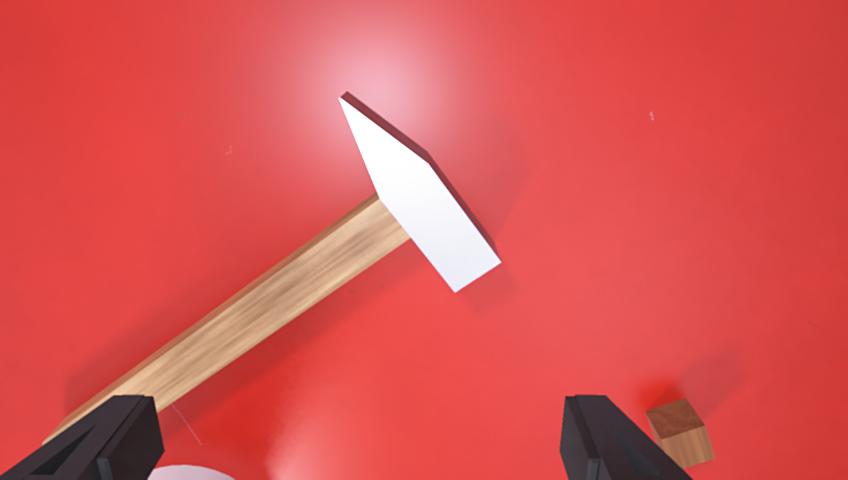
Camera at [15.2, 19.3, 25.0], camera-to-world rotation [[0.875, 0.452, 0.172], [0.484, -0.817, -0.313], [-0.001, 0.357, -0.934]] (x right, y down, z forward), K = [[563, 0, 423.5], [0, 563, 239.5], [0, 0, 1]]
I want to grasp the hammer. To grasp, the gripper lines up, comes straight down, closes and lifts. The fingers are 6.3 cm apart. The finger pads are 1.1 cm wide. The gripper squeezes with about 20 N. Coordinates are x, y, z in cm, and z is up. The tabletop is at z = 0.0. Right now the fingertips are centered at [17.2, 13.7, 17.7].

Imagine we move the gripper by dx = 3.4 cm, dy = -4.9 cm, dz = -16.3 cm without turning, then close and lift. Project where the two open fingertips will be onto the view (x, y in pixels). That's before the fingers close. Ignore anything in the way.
[348, 296] and [484, 296]

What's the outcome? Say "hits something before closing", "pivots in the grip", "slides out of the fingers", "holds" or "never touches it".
hits something before closing

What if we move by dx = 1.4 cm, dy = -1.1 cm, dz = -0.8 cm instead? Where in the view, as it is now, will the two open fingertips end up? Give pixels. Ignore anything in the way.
[236, 466] and [583, 466]

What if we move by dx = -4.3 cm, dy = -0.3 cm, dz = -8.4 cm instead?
[139, 176] and [360, 176]
